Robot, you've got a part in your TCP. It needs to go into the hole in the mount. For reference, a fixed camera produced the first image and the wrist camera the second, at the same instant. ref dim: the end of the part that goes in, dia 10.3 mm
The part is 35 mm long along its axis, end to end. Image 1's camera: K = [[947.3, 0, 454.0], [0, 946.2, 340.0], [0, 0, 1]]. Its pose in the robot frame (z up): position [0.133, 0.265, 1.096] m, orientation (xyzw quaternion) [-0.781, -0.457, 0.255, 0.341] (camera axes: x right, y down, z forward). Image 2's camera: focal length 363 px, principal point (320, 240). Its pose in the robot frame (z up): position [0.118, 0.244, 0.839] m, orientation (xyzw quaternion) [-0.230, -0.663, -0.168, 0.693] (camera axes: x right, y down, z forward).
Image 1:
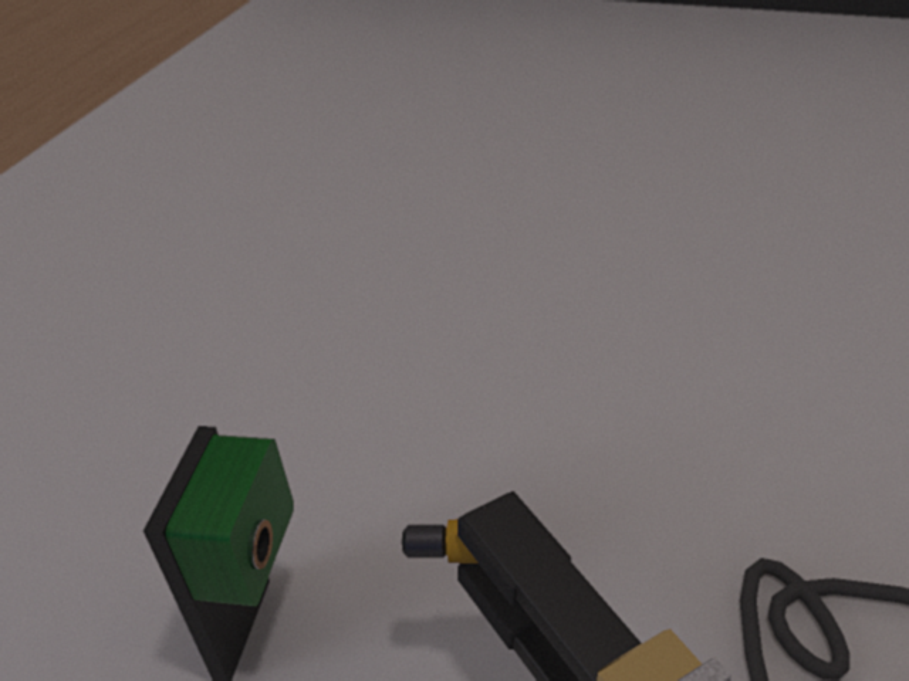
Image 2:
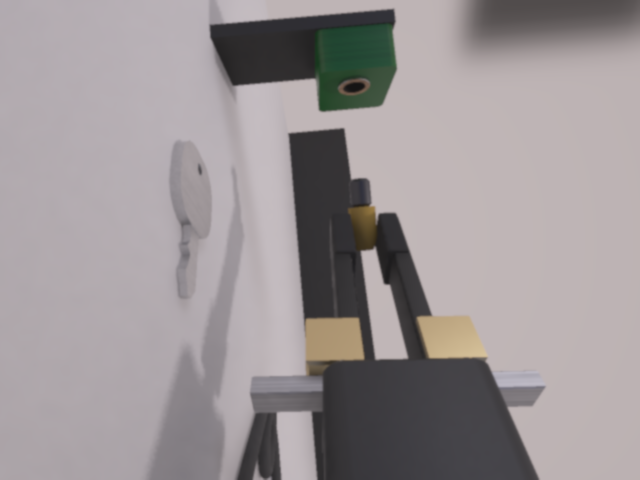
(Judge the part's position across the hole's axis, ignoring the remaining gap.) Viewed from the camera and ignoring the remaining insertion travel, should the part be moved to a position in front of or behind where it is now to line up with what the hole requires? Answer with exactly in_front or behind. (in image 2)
in_front
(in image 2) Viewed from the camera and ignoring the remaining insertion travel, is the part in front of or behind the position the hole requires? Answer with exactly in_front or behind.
behind
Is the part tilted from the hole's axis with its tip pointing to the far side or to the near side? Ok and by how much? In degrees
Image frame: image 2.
Near side, 6.8°
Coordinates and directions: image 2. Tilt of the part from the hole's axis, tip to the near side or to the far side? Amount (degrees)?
Near side, 6.8°
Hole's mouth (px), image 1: (263, 544)
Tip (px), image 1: (403, 541)
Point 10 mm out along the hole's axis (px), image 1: (293, 547)
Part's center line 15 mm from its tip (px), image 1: (451, 541)
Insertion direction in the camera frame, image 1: [-0.98, -0.05, 0.19]
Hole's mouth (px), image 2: (354, 87)
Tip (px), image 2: (359, 178)
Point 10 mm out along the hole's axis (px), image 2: (356, 107)
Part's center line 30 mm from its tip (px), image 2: (364, 239)
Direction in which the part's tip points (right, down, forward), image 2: [-0.09, -0.99, -0.05]
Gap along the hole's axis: 43 mm
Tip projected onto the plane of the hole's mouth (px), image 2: (350, 94)
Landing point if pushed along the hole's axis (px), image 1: (271, 529)
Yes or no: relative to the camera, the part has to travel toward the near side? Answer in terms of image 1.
Yes
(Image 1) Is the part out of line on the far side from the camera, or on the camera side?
On the far side from the camera, 5 mm.
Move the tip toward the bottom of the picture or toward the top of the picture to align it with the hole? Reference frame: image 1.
Down
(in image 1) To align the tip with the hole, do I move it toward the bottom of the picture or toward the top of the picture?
Down
